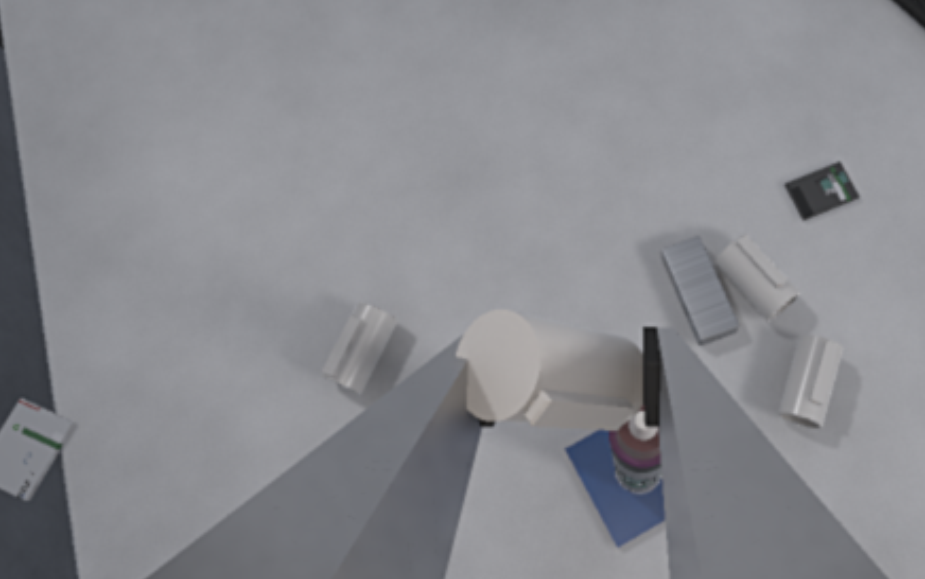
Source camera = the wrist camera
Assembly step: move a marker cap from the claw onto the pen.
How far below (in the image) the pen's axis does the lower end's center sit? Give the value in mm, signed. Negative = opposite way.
-2
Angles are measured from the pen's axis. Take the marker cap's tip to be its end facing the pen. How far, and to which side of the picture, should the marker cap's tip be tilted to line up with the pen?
31.6° to the left
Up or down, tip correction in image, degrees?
Down 5.0°
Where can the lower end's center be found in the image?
[610, 380]
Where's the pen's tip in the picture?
[644, 420]
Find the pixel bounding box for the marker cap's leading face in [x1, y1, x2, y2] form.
[572, 335, 649, 427]
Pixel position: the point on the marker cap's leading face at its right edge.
[650, 378]
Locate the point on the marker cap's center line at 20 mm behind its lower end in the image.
[542, 371]
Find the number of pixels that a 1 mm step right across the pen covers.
4.5
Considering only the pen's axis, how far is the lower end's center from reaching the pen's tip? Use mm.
Can't tell exactly from nearly end-on: probably 26 to 45 mm. A look from the side would help.
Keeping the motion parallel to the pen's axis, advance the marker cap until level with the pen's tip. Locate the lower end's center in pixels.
[613, 410]
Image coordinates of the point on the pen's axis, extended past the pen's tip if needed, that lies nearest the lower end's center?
[647, 393]
